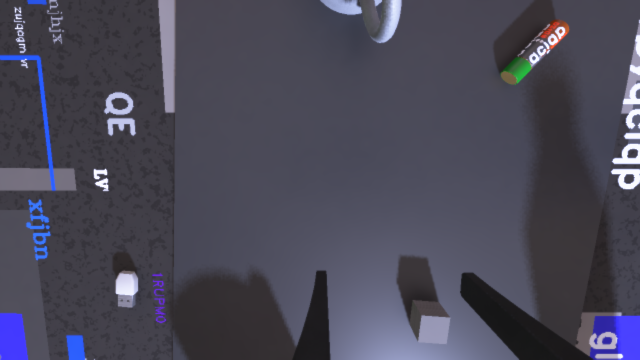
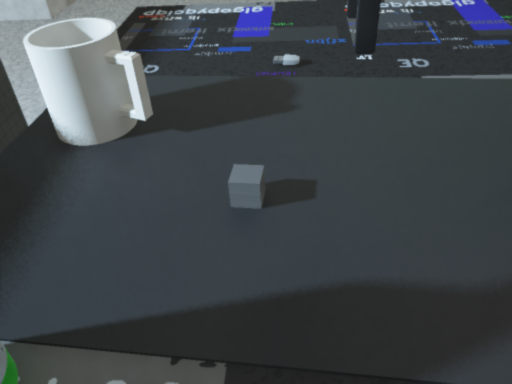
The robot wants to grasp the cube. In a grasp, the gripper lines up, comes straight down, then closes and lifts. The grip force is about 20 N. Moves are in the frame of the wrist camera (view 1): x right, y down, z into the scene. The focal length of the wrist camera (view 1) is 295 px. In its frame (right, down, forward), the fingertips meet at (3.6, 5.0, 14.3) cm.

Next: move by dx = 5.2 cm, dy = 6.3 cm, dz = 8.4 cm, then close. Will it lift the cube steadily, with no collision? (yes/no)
no

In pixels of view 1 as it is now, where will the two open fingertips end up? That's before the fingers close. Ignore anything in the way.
(391, 326) and (475, 327)

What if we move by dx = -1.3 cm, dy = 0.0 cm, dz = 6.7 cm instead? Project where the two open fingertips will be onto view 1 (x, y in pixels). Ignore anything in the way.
(305, 248) and (397, 250)

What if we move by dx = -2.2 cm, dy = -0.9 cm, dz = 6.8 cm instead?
(293, 235) and (384, 237)

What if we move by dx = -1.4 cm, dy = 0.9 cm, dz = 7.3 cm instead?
(305, 259) and (394, 260)

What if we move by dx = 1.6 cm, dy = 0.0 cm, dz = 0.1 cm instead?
(359, 281) and (492, 282)

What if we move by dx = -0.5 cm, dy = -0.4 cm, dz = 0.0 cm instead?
(315, 273) and (450, 275)

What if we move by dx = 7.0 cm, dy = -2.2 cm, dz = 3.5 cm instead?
(440, 224) and (548, 225)

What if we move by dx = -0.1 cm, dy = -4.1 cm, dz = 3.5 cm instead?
(323, 193) and (431, 195)
